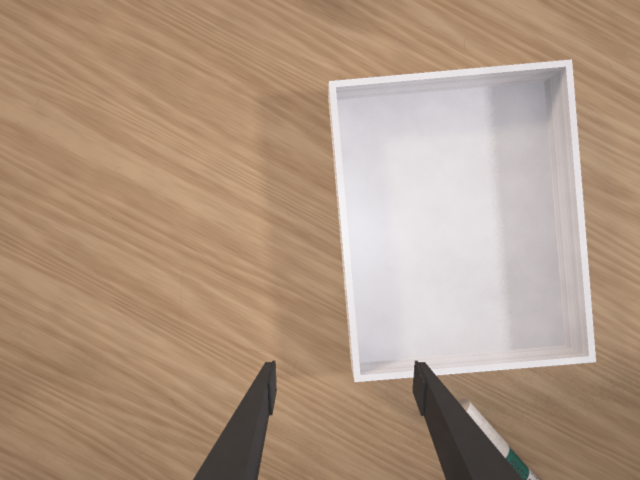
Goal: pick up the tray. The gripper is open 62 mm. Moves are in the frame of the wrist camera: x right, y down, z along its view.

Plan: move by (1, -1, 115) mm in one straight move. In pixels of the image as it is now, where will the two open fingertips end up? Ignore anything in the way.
(295, 318) and (376, 319)

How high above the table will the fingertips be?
-22 mm

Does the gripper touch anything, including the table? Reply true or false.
true

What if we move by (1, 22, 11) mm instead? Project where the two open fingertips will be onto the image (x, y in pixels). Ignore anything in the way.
(282, 412) and (410, 412)

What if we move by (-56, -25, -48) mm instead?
(87, 354) and (278, 354)
